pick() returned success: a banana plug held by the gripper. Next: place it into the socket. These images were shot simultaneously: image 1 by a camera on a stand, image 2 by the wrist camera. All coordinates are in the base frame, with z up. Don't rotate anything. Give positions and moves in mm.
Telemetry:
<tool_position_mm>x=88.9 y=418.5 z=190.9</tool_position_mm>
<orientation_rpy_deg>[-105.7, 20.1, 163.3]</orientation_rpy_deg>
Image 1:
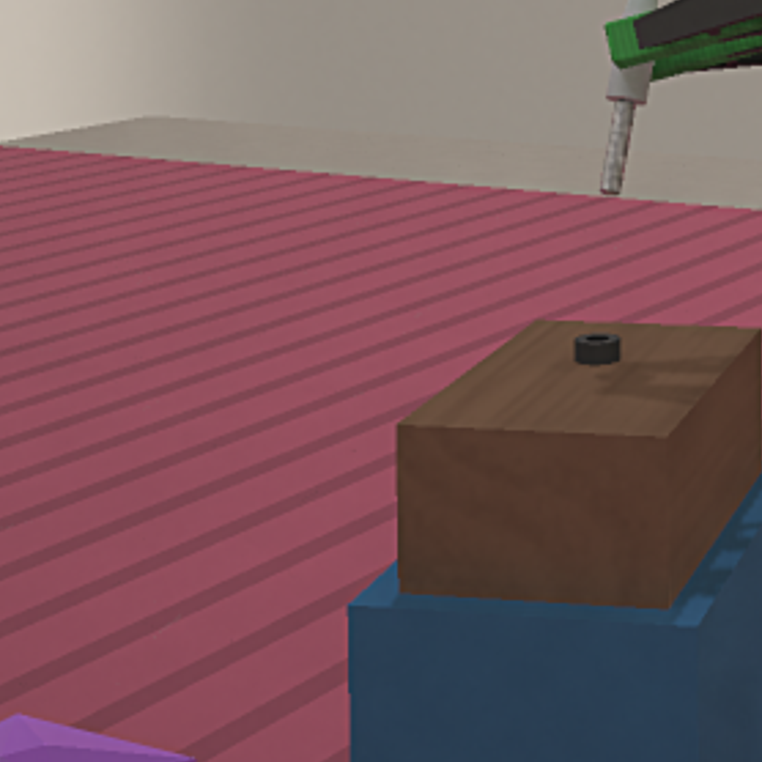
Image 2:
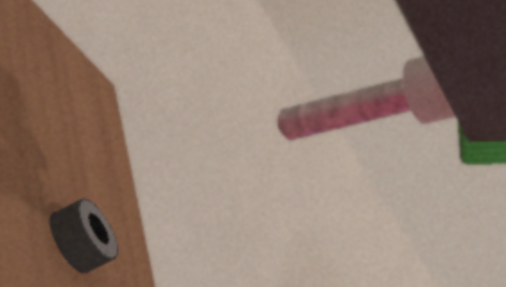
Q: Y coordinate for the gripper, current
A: 418.5 mm
